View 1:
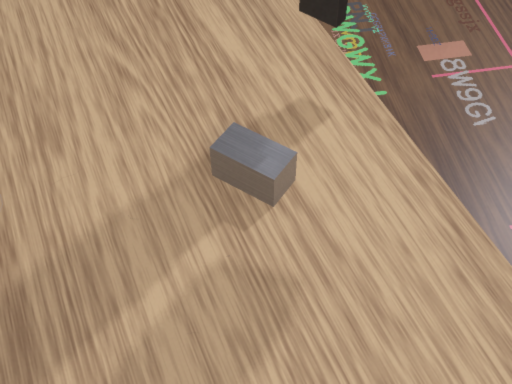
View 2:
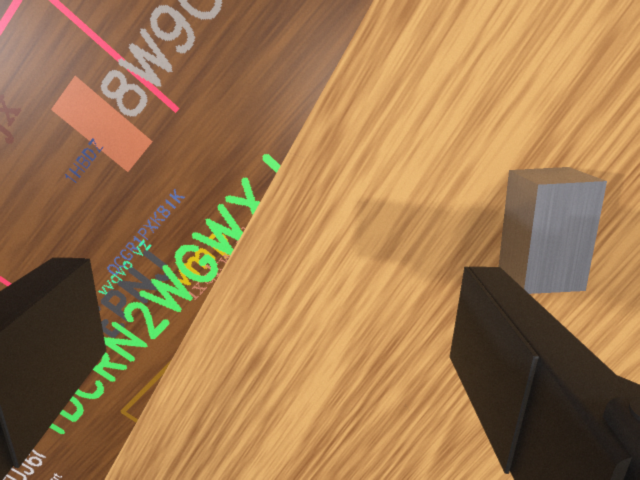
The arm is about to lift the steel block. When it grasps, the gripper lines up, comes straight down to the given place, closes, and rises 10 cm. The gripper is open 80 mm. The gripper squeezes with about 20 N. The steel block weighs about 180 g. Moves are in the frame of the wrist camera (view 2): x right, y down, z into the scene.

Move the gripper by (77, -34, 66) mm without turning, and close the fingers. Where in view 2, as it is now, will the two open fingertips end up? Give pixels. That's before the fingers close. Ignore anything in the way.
(395, 189) and (605, 194)

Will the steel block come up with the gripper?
Yes

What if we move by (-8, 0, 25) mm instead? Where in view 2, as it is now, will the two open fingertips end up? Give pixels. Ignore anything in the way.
(116, 293) and (401, 298)

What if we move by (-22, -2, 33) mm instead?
(81, 281) and (348, 286)
